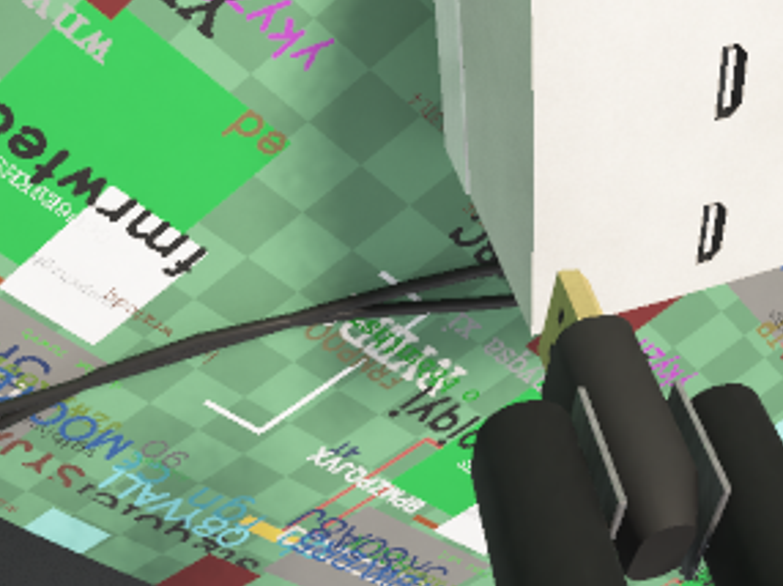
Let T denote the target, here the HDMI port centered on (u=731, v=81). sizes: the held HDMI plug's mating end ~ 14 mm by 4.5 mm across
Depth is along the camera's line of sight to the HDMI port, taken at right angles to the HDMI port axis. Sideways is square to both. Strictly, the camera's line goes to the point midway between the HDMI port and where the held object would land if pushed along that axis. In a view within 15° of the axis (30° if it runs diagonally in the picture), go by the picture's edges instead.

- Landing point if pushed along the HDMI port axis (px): (478, 135)
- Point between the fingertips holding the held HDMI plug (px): (615, 431)
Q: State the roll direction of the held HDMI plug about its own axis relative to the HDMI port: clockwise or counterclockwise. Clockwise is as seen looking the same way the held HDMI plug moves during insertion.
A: Clockwise
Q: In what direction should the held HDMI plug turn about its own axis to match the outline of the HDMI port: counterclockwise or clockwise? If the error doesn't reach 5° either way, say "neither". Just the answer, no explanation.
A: Counterclockwise
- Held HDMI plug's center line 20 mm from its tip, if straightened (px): (619, 428)
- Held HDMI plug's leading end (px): (563, 309)
